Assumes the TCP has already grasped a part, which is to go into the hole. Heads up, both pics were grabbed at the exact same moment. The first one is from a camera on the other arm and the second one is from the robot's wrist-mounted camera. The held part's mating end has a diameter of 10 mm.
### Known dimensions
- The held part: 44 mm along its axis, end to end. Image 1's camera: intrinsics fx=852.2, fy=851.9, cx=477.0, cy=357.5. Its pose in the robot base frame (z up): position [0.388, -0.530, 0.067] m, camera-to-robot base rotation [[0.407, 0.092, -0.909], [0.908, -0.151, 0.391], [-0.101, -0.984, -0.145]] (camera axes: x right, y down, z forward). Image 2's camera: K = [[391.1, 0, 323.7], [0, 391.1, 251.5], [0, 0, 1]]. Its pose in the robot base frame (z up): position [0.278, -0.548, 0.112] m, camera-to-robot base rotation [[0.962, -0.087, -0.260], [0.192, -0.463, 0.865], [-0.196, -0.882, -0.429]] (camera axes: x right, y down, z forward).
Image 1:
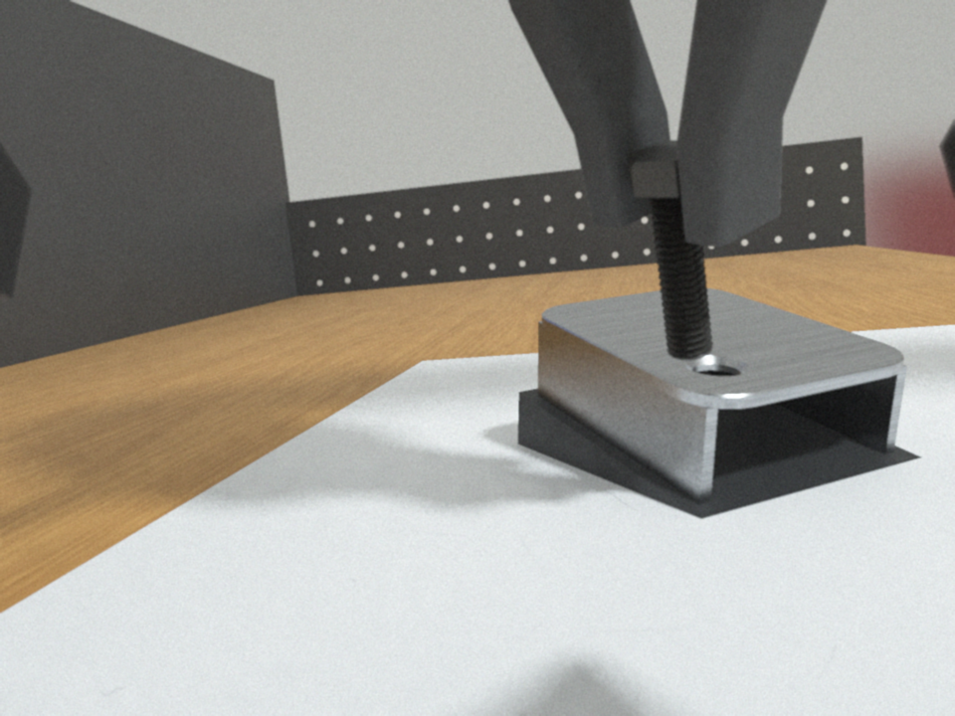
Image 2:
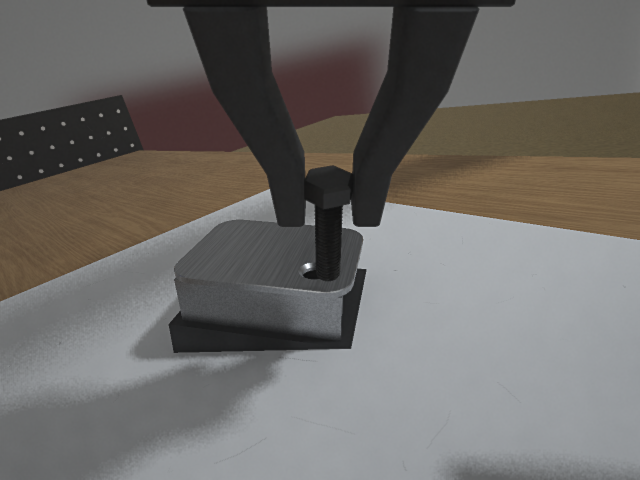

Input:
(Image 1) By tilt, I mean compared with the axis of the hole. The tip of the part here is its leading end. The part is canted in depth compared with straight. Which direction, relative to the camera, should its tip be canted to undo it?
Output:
Toward the camera
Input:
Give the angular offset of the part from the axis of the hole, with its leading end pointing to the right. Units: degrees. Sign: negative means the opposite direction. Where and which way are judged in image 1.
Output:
8
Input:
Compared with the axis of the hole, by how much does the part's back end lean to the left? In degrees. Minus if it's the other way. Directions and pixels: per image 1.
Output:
8
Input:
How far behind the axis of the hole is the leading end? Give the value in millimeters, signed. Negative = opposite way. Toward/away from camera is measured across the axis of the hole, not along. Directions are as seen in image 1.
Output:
-16.8
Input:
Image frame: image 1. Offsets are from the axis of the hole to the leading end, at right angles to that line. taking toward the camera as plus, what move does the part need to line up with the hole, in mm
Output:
-16.8 mm
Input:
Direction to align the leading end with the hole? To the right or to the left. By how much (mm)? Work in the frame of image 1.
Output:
6.1 mm right
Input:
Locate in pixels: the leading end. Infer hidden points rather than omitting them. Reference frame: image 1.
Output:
x=690, y=350
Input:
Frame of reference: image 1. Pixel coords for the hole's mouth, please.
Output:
x=717, y=365
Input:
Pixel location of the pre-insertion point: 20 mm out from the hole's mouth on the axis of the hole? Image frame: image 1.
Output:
x=723, y=283
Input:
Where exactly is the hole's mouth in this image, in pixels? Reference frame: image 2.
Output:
x=314, y=270
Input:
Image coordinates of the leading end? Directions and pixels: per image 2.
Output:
x=328, y=273
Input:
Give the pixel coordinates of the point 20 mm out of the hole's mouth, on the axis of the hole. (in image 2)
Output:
x=314, y=230
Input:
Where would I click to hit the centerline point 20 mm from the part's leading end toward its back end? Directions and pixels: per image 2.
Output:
x=328, y=234
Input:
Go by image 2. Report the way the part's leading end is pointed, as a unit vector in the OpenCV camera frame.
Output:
[0.00, 0.75, 0.66]
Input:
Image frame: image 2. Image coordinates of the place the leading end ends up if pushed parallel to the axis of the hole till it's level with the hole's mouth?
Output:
x=327, y=291
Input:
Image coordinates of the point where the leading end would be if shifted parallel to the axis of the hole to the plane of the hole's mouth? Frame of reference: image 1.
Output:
x=687, y=388
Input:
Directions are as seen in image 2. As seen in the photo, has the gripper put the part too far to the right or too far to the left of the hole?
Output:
It has put it too far to the right.
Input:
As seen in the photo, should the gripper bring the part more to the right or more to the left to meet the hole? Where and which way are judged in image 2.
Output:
It should bring it more to the left.
